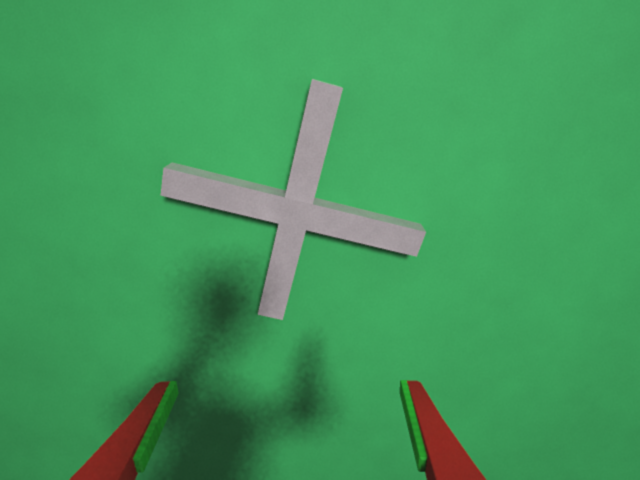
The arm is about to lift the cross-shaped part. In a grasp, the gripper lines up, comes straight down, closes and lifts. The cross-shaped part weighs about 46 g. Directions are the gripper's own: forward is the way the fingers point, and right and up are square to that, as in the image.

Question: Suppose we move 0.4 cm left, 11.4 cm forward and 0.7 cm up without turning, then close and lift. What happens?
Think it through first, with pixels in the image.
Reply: Open fingertips: (239, 219) and (355, 218)
Their height above the table: 1.7 cm
Way in: clear.
Between the pads: nothing. They close 0.4 cm short of it.
Answer: The fingers miss it, and close on air.
